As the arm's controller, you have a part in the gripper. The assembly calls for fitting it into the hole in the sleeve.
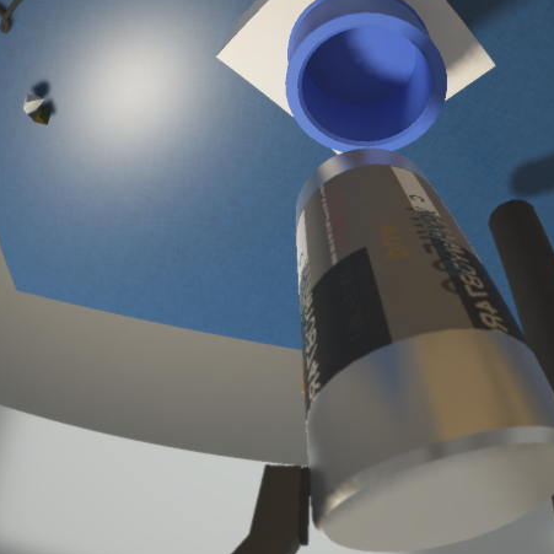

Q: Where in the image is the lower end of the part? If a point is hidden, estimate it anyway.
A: [365, 211]
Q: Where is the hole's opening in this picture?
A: [367, 89]
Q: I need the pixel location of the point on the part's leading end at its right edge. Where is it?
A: [427, 200]
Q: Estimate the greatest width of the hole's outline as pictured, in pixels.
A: 130
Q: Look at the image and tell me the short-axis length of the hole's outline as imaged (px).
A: 115
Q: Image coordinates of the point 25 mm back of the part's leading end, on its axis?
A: [375, 243]
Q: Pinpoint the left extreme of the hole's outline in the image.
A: [303, 99]
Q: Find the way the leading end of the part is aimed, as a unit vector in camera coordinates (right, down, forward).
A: [-0.05, -0.61, 0.79]
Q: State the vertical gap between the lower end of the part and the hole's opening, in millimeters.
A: 66.6
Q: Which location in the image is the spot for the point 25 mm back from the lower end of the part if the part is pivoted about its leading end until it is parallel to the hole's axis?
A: [369, 255]
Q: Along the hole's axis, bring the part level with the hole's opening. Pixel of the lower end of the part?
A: [355, 130]
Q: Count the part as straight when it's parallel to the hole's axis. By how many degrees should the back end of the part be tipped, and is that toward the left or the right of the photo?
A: 7°, toward the left.
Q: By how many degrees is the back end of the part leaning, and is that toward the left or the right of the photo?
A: 7°, toward the right.
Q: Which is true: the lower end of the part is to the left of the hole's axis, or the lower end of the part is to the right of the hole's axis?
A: Left
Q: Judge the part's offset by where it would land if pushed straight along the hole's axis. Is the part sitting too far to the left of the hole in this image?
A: Yes
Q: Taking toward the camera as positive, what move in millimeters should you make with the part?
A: 23.8 mm
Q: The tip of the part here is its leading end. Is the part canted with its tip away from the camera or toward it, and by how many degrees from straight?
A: Tip away from the camera, 12°
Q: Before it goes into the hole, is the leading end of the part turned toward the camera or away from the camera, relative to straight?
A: away
